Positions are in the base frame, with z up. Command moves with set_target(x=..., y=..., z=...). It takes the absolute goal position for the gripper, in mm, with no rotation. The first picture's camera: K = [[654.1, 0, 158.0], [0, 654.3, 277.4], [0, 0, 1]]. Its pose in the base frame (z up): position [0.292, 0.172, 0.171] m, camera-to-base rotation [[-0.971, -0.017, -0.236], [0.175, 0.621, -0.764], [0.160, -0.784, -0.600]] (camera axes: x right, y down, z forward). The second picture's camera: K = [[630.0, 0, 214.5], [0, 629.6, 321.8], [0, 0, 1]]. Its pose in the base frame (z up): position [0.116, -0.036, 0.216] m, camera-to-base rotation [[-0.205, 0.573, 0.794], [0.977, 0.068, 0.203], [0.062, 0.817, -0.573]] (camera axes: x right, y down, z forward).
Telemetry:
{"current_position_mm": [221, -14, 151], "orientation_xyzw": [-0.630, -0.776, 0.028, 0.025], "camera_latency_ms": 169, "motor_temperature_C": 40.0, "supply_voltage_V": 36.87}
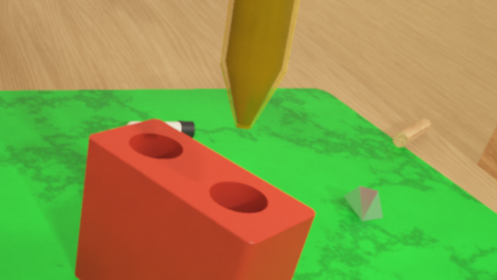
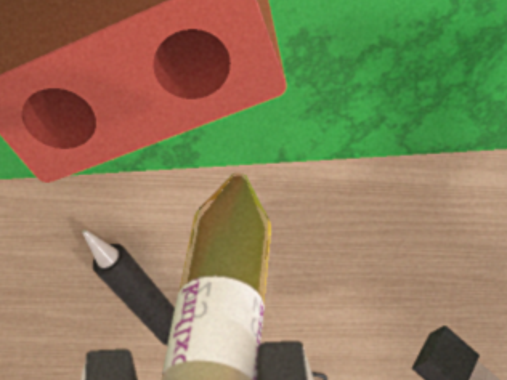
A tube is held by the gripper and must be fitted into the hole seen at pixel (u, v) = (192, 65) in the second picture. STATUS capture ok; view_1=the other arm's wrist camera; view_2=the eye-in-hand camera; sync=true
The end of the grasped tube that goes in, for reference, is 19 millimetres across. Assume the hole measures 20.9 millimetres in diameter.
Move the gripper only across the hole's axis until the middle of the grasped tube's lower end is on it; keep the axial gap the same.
set_target(x=211, y=-27, z=151)
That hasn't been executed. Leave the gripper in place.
set_target(x=221, y=-14, z=151)
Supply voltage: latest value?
36.87 V
